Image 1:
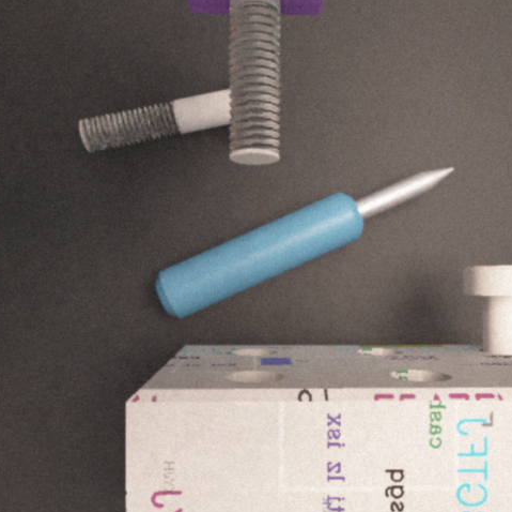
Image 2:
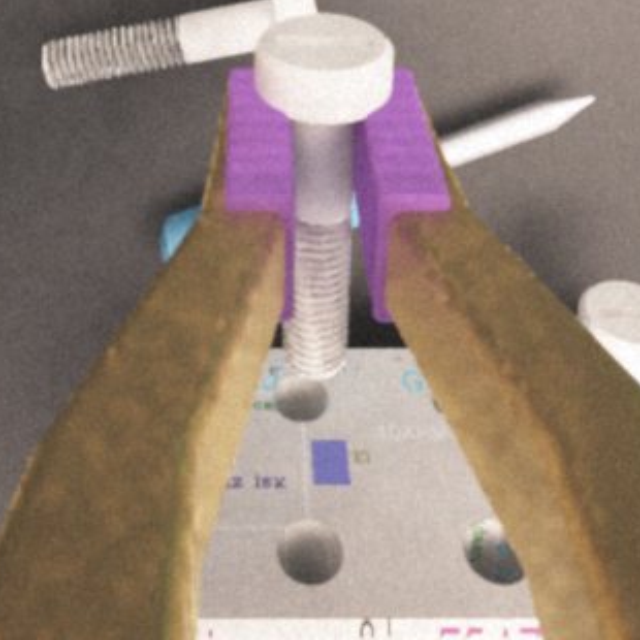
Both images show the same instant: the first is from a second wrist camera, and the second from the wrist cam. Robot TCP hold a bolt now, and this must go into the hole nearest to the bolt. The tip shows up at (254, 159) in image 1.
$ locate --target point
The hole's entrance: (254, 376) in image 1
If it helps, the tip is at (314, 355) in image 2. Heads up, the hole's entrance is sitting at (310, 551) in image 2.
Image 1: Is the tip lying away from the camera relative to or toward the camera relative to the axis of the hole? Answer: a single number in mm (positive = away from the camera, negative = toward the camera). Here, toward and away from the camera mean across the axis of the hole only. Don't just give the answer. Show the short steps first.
Image 1: tip at (254, 159), hole at (254, 376)
Image 2: tip at (314, 355), hole at (310, 551)
Let g be the gap along the axis, d the offset away from image 1's camera, and s the offset to the right in image 1
s ≈ 0.0 mm
In image 1 it looks 32.7 mm out along the axis: 0.98 g + 0.19 d = 32.7
In image 2 it looks 20.5 mm out along the axis: 0.6 g + 0.8 d + 0.07 s = 20.5
Solving: g = 33.2 mm, d = 0.7 mm
Answer: 0.7

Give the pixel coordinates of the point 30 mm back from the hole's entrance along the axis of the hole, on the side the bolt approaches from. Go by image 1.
(254, 177)

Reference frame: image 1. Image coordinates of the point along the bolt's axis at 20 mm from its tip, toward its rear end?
(255, 29)

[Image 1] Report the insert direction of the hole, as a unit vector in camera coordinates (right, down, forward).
[0.00, 1.00, 0.00]

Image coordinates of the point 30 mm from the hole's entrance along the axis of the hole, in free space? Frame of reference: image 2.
(315, 380)

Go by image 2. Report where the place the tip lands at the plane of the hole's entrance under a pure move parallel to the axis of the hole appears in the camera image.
(309, 545)

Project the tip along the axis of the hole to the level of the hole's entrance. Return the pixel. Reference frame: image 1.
(254, 375)
